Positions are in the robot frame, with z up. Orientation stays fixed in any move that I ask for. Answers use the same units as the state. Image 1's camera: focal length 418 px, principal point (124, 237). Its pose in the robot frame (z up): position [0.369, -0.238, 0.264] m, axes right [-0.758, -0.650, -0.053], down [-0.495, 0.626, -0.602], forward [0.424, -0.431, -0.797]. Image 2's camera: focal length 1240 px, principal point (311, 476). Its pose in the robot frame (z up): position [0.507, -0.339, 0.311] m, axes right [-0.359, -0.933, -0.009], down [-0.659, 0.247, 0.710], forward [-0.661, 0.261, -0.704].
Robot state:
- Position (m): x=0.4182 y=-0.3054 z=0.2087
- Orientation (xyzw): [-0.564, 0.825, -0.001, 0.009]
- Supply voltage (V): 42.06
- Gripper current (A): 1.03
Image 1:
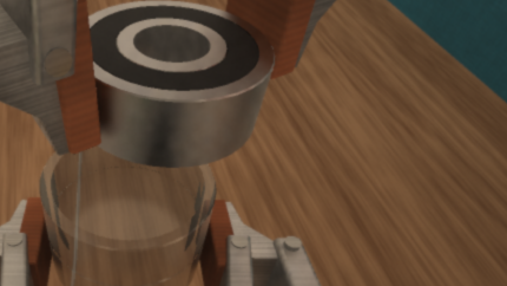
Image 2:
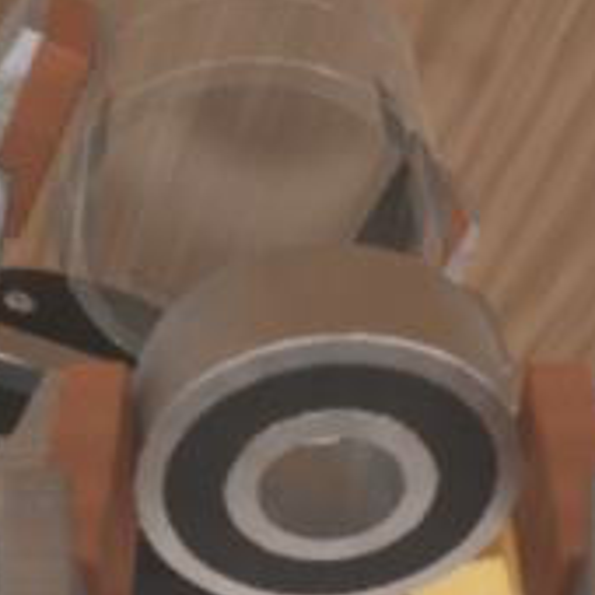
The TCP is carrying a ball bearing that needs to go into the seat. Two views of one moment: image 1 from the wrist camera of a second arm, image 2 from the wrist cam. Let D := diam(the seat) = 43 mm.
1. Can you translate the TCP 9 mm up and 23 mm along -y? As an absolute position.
x=0.4182 y=-0.3284 z=0.2177
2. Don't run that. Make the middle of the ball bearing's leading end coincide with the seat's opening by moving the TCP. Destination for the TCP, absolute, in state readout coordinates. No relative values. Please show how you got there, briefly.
Now at x=0.4182 y=-0.3054 z=0.2087
Move by x=0.0074 y=0.0060 z=-0.0234
x: 0.4182 + 0.0074 = 0.4256
y: -0.3054 + 0.0060 = -0.2994
z: 0.2087 - 0.0234 = 0.1853
So: x=0.4256 y=-0.2994 z=0.1853
